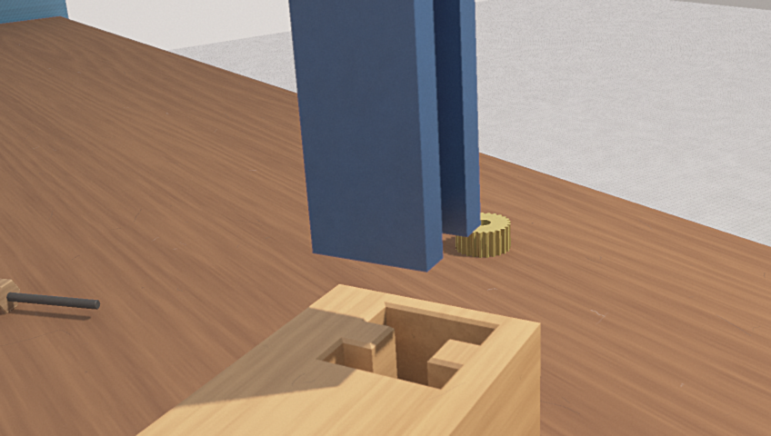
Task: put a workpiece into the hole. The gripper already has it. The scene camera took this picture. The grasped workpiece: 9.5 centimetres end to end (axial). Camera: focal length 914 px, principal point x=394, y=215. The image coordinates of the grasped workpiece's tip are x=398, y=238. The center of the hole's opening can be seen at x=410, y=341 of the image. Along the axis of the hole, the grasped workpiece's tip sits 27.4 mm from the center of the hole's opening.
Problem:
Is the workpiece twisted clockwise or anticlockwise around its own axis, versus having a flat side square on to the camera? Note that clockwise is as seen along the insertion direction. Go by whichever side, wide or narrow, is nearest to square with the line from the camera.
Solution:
Clockwise

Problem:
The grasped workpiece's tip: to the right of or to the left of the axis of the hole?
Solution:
Left

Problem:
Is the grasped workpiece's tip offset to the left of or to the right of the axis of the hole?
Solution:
Left

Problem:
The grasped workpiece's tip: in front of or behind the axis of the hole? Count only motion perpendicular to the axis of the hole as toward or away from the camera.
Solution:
Behind

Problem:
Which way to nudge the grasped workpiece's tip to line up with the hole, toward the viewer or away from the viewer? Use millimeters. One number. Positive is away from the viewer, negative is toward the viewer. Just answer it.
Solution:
-4.5

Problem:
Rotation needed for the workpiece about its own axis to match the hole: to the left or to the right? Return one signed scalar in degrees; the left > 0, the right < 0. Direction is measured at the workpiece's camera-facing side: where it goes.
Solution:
1

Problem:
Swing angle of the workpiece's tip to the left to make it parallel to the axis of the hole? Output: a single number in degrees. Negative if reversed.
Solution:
0

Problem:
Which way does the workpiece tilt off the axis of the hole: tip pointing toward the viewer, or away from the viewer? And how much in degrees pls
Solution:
0°
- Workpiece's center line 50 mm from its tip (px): x=387, y=44
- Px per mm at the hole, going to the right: 3.8
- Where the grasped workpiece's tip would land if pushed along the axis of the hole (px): x=403, y=333
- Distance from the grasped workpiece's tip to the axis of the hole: 4.8 mm
